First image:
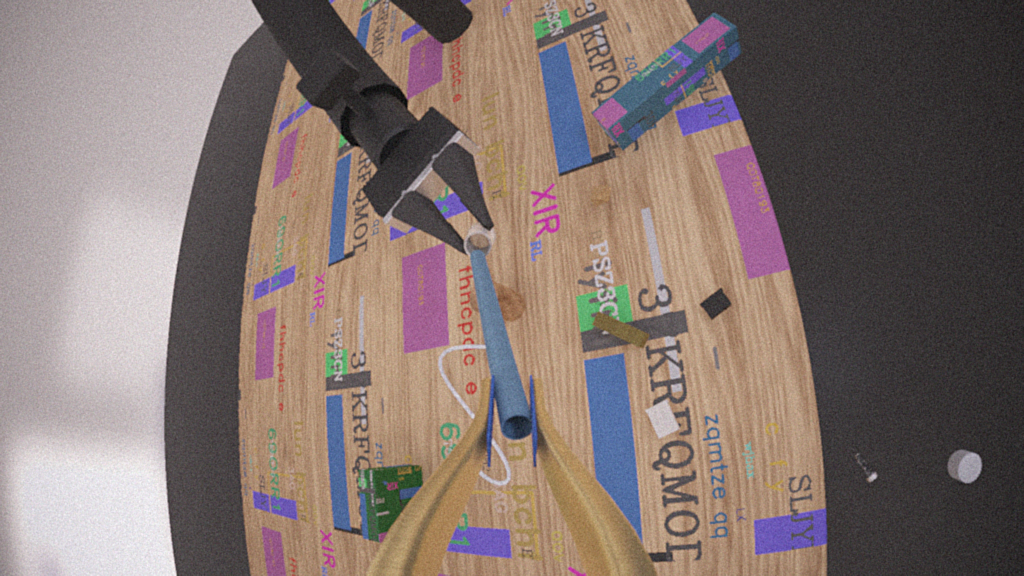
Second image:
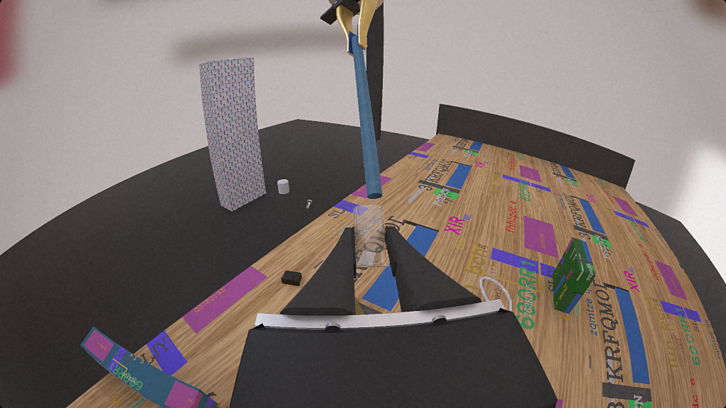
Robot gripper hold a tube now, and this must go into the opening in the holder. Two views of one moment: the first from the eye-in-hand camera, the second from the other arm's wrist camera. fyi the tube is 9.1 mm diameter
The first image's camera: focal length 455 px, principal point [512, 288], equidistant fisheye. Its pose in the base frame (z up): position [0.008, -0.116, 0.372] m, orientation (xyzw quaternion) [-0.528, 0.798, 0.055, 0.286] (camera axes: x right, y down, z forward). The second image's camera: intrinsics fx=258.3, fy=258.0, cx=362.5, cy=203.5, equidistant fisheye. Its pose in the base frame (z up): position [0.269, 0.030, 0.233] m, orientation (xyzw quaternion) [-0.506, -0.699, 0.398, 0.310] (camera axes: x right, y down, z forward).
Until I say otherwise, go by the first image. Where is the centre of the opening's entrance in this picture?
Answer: [477, 245]
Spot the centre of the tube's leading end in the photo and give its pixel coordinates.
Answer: [477, 257]
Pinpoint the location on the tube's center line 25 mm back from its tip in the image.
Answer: [480, 269]
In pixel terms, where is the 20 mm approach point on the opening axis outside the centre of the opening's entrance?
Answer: [475, 251]
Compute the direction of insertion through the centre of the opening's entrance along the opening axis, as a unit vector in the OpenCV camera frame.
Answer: [0.00, -0.28, 0.96]
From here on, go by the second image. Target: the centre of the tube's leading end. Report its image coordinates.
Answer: [374, 196]
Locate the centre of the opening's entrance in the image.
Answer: [368, 207]
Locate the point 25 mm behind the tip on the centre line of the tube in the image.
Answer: [370, 159]
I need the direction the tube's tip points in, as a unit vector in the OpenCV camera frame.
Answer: [0.08, 0.93, -0.36]
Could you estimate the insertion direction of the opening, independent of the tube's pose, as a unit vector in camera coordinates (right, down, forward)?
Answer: [0.03, 0.97, -0.22]
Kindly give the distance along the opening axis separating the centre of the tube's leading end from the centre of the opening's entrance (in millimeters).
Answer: 7.7
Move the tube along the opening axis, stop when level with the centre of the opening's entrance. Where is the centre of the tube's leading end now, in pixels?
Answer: [375, 208]
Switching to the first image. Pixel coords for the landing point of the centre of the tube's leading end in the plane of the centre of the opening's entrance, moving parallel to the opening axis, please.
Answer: [478, 254]
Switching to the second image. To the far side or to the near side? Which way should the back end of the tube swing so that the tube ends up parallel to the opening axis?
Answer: Near side
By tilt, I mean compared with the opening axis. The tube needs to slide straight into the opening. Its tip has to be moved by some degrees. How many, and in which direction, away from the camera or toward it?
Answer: 8 degrees, away from the camera.
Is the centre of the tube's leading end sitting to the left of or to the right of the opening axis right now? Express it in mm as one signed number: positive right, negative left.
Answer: 3.8
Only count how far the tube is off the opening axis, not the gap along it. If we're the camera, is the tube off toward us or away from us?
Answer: away from us
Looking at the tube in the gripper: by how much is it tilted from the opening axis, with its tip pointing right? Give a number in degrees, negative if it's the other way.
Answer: 3
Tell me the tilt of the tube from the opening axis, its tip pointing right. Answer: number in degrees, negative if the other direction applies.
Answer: 3
